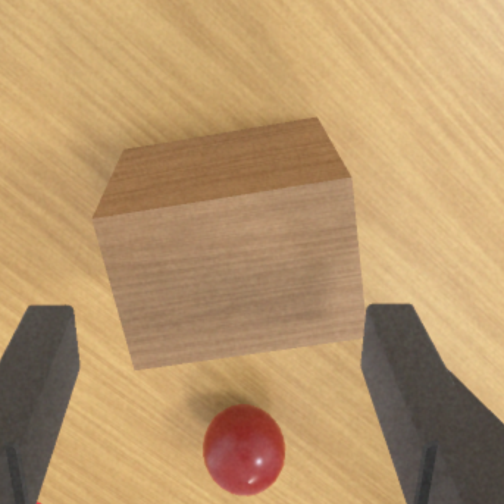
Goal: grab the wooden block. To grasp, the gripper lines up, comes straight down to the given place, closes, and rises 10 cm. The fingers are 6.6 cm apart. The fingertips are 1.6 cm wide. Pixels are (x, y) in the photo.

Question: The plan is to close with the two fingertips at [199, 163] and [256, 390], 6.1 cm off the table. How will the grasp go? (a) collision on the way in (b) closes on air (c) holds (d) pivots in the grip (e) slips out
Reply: b
